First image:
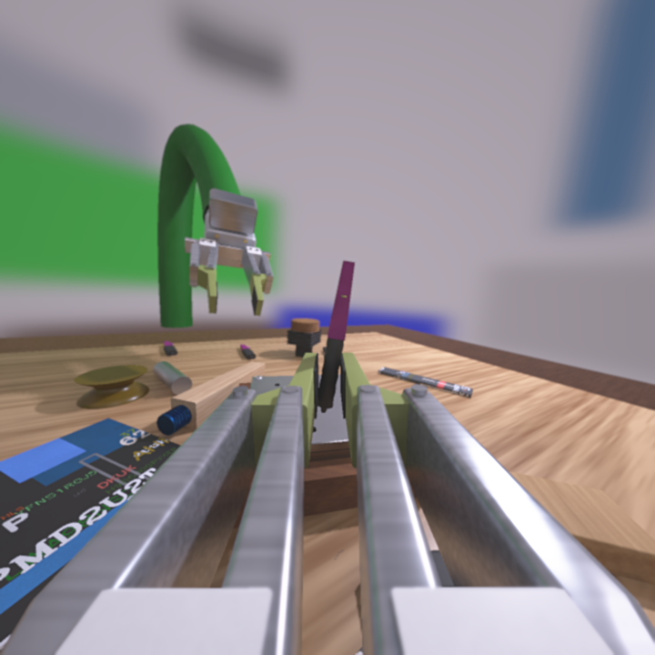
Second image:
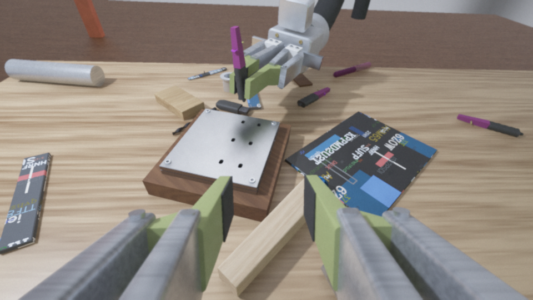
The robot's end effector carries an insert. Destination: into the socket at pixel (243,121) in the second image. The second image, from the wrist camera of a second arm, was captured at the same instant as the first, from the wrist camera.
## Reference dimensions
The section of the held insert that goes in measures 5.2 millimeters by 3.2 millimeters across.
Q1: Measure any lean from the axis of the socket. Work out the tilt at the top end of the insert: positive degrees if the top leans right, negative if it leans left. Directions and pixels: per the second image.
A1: -5°

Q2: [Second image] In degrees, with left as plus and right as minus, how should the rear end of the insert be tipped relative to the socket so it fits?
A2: -5°

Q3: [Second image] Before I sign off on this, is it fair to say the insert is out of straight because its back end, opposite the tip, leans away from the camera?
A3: Yes

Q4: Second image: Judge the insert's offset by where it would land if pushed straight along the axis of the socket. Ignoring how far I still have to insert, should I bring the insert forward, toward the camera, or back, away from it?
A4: I should bring it forward.

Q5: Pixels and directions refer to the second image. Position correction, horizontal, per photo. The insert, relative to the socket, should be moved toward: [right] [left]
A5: Left

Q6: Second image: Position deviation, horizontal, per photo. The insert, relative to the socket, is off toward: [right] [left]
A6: Right
